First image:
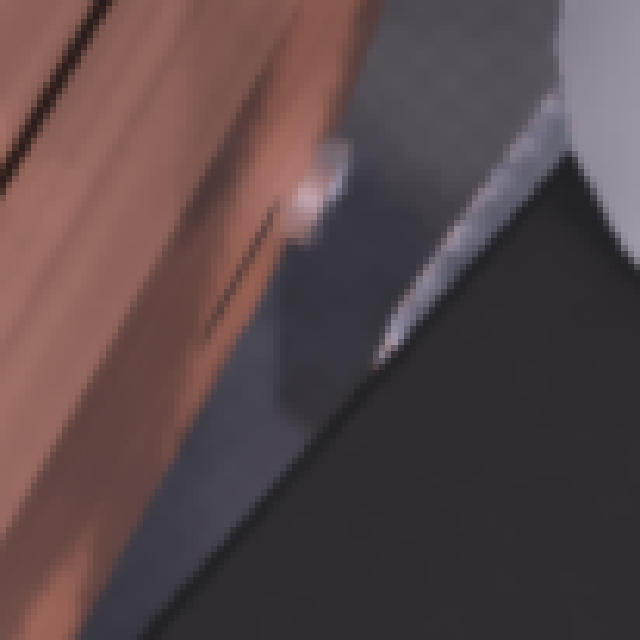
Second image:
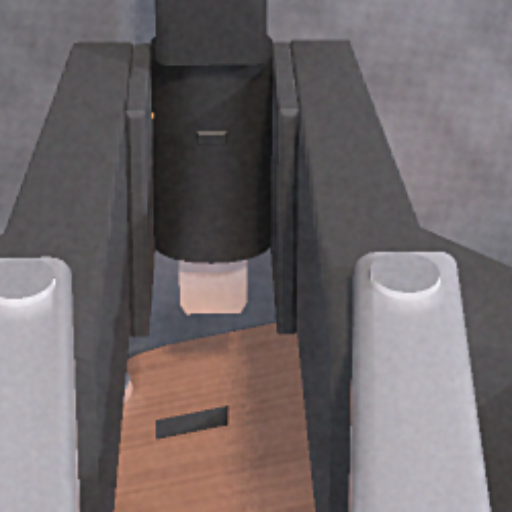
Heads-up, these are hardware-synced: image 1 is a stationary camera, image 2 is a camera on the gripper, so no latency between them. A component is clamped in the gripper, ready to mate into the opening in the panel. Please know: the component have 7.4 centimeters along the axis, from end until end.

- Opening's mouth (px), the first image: (241, 271)
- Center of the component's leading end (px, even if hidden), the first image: (432, 488)
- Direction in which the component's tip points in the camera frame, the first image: [-0.76, -0.62, 0.20]
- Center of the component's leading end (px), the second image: (213, 309)
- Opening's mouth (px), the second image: (192, 422)
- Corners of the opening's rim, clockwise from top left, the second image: (156, 420), (227, 405), (228, 425), (155, 439)
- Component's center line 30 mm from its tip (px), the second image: (211, 28)
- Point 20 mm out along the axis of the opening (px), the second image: (147, 259)
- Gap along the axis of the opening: 11.7 mm
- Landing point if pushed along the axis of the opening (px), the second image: (237, 401)
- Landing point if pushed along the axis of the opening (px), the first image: (190, 372)

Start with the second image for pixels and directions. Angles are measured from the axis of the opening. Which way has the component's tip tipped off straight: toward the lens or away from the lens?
Toward the lens, by 2.2°.

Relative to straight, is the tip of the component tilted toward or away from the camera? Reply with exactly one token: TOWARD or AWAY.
TOWARD

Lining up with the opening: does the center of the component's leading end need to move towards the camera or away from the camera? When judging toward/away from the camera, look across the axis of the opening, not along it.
Towards

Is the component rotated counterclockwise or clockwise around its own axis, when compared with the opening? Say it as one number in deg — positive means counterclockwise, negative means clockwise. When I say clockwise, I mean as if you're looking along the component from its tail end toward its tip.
-0.6

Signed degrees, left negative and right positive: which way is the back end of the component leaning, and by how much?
+12.4°

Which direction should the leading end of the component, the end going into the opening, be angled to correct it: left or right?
right
